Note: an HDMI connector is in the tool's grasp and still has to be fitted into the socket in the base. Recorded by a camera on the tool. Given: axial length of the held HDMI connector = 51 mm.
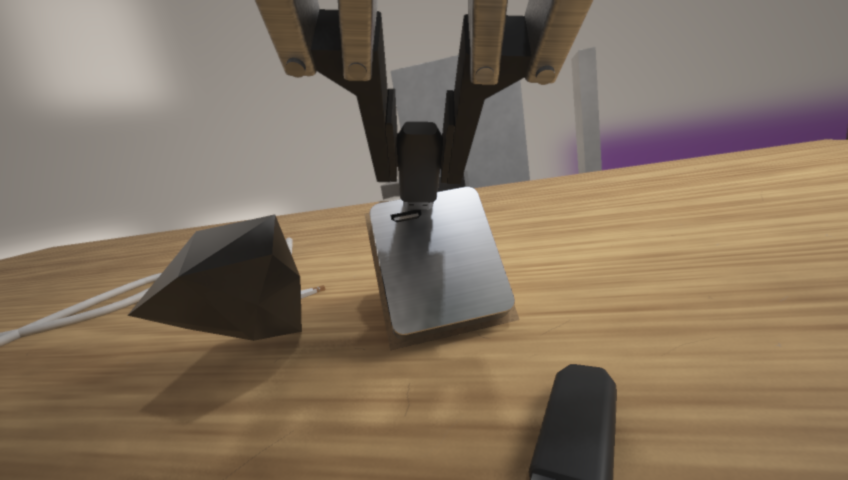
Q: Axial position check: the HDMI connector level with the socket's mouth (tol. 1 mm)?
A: Yes
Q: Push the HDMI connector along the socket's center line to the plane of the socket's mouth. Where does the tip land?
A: (418, 206)
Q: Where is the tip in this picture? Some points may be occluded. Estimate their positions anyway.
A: (418, 205)
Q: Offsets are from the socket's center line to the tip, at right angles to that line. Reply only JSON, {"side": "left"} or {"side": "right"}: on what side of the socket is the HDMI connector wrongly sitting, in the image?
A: {"side": "right"}
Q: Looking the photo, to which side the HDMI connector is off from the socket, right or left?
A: Right
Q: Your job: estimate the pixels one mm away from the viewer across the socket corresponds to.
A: 1.9
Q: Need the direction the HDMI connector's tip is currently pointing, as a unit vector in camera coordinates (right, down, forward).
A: [-0.03, 0.43, 0.90]
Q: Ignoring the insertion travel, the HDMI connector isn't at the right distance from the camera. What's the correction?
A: Bring it closer to the camera.
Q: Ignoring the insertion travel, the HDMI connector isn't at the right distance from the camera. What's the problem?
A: It's too far from the camera.
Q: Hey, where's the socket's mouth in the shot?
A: (406, 216)
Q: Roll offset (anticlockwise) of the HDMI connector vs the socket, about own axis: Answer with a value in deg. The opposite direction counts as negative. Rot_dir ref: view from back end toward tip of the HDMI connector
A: -14
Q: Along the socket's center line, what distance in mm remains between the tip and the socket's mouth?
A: 0.5 mm
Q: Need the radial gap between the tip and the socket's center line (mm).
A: 7.6 mm
